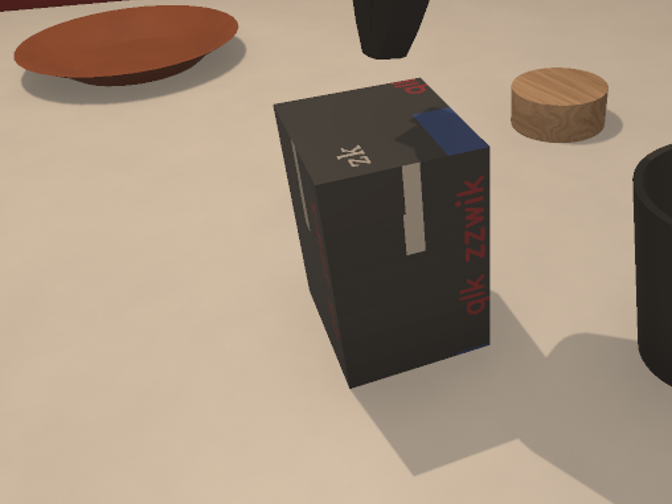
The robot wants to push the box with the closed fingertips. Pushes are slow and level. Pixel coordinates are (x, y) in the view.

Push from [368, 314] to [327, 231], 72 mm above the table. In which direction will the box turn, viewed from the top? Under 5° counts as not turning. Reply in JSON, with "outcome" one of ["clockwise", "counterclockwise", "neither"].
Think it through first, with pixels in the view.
In the view, it goes mostly up.
The center of mass is at [385, 229]. Projected to the push's height, it's at [380, 183].
The push's line passes left of the center of mass.
Pushing up, left of the center of mass, turns it clockwise.
Answer: {"outcome": "clockwise"}
